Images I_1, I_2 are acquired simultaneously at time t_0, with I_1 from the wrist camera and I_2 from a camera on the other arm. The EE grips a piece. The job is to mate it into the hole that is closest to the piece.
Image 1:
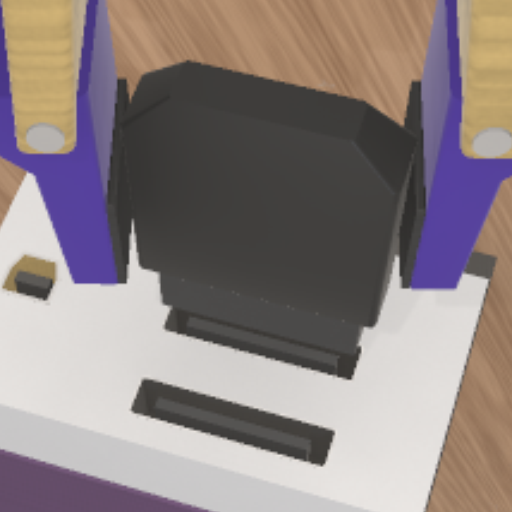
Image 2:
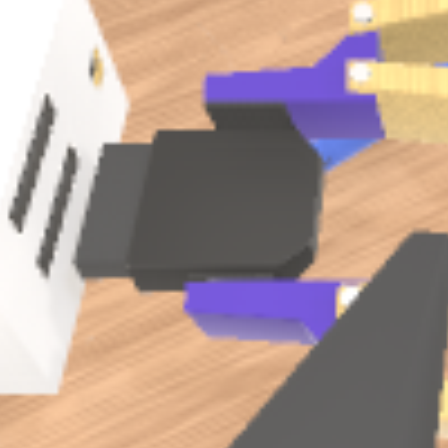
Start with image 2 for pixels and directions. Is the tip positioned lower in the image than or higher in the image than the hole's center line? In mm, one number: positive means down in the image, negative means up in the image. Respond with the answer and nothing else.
+0.1
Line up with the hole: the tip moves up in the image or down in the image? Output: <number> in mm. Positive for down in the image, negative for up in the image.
-0.1
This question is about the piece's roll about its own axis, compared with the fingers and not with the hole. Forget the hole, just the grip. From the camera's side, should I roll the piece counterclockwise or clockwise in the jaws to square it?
counterclockwise
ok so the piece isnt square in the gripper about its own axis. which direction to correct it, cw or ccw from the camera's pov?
ccw
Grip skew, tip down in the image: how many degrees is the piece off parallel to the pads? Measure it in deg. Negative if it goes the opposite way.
0
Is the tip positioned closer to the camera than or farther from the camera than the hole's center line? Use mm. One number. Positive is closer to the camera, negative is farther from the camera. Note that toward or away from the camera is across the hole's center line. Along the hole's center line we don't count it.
-0.1
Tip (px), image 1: [262, 314]
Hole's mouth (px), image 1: [261, 338]
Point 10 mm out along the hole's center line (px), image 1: [262, 305]
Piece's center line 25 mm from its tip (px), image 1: [265, 220]
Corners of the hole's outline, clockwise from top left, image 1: [175, 297], [362, 346], [351, 380], [162, 329]
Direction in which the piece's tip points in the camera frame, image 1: [0.04, 0.42, 0.91]
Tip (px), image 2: [92, 209]
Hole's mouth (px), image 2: [58, 209]
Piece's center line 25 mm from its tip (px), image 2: [205, 208]
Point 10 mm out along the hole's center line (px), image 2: [104, 208]
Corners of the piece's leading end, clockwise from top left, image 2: [102, 142], [110, 160], [81, 279], [71, 262]
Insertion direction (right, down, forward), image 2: [-1.00, 0.01, -0.02]
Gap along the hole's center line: 7.3 mm
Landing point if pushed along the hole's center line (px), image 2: [58, 209]
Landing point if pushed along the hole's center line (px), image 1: [261, 337]
